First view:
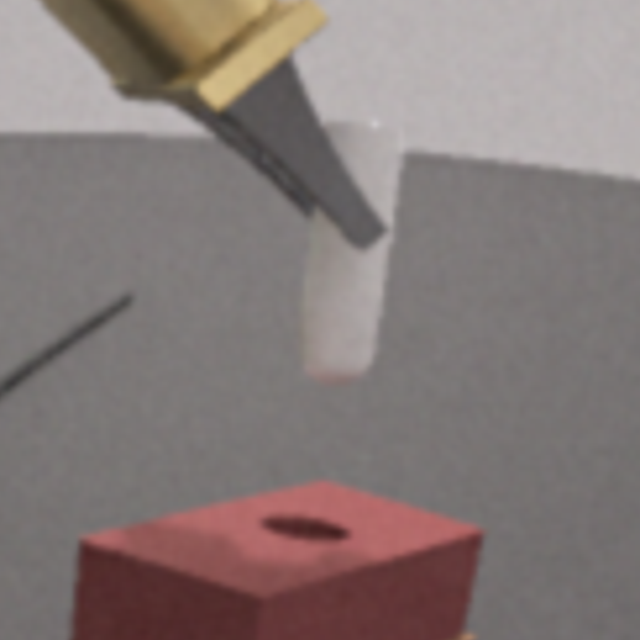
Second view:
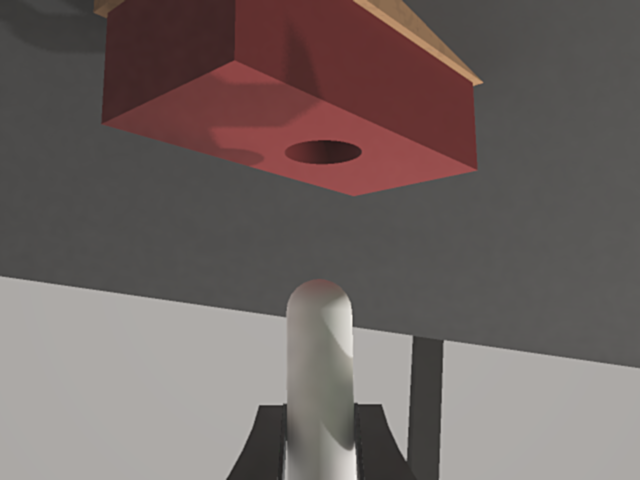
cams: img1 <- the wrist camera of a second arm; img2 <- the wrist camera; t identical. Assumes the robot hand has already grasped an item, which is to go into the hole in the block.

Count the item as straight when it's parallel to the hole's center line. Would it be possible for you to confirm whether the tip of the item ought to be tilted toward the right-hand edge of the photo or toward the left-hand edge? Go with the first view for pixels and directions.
It ought to be tilted toward the left-hand edge.

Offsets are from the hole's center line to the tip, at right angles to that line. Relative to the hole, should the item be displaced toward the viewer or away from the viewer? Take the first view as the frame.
Away from the viewer

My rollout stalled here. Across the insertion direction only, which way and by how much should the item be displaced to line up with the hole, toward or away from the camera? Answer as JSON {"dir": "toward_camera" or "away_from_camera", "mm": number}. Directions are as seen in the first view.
{"dir": "away_from_camera", "mm": 1}

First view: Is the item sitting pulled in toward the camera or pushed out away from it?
Pulled in toward the camera, 1 mm.
